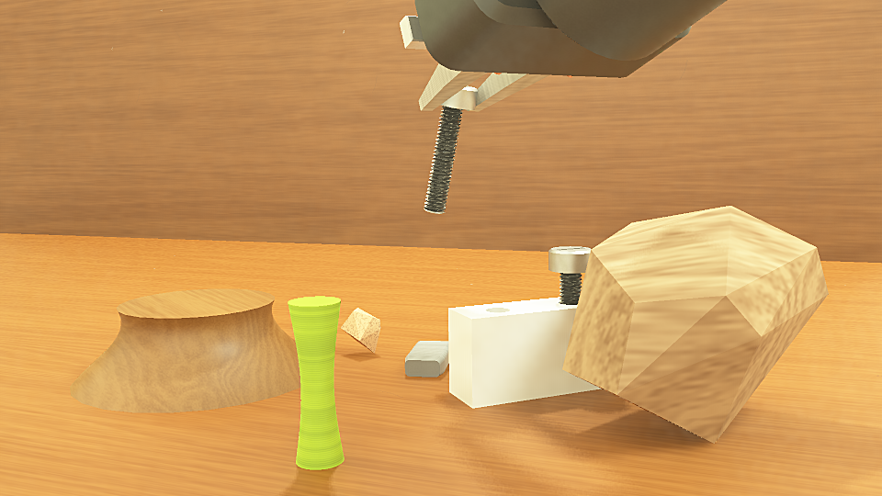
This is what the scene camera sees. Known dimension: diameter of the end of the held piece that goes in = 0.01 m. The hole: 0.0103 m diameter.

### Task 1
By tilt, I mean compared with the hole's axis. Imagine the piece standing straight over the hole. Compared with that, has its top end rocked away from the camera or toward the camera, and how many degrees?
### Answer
Toward the camera, 7 degrees.
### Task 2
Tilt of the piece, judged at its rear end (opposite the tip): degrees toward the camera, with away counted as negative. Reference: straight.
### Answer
7°
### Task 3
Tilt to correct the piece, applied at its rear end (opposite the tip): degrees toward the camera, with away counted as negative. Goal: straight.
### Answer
-7°
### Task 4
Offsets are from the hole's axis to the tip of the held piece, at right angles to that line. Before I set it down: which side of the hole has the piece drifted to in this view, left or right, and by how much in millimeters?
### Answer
Left, 27.0 millimeters
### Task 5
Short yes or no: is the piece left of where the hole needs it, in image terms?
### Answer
Yes
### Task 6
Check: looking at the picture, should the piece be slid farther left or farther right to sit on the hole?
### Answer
Farther right
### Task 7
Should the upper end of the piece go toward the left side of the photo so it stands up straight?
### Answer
Yes
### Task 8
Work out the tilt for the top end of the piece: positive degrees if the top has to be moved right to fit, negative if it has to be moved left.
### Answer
-11°
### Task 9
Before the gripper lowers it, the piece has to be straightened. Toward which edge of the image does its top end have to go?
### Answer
Left
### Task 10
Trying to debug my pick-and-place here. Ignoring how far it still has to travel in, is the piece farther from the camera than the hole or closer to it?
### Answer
Farther
